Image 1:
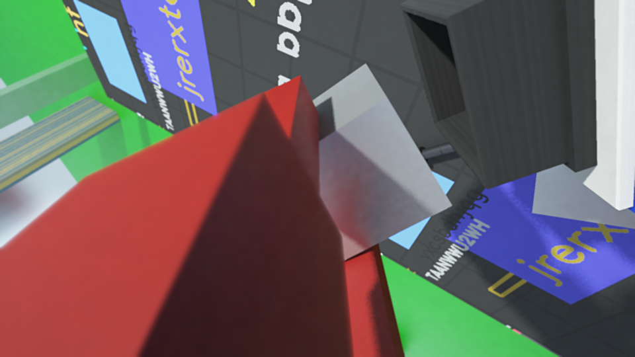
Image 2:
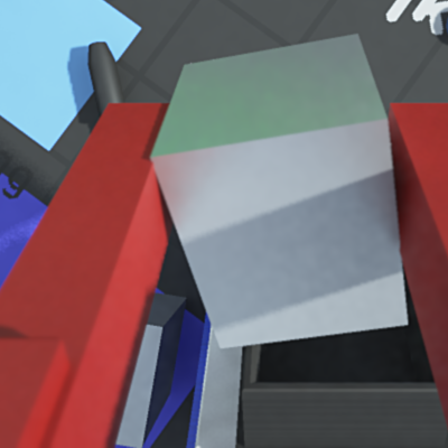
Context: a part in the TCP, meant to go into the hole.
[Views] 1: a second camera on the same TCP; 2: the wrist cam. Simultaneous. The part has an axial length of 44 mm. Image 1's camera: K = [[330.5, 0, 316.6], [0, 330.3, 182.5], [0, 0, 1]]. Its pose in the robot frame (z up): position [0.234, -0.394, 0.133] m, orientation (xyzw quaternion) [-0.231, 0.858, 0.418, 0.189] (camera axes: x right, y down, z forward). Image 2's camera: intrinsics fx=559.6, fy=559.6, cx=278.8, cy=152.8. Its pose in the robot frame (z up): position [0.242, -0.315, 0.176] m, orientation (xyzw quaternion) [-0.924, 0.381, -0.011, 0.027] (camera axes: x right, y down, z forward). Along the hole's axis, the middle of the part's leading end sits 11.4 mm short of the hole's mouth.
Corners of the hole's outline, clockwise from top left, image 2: (260, 253), (405, 253), (441, 379), (255, 379)
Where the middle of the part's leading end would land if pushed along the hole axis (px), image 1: (445, 112)
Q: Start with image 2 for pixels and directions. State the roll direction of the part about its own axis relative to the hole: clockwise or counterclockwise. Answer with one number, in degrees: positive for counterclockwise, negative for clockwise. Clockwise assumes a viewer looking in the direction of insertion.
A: 0
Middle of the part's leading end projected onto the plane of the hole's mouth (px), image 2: (306, 308)
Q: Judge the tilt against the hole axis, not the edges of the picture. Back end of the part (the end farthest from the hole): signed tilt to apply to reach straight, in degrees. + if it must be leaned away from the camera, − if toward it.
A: 2°
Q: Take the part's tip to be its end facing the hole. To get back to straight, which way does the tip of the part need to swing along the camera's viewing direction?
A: Toward the camera
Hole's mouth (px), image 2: (340, 308)
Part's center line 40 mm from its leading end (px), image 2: (272, 105)
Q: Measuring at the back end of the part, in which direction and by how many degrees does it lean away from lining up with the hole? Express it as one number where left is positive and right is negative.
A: +11°
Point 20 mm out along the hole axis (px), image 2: (345, 239)
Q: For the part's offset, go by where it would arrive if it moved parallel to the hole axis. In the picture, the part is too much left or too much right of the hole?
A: Too much left
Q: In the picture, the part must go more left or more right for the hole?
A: More right
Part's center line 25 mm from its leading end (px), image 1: (333, 172)
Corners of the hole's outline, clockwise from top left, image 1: (403, 13), (445, 29), (480, 176), (435, 122)
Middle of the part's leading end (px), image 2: (308, 270)
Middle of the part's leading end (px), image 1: (405, 128)
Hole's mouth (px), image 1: (438, 88)
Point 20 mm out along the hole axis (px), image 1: (368, 118)
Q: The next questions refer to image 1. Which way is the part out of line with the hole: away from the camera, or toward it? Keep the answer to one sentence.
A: It is out of line away from the camera.
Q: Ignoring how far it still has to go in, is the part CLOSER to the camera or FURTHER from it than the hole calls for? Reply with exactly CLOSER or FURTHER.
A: FURTHER
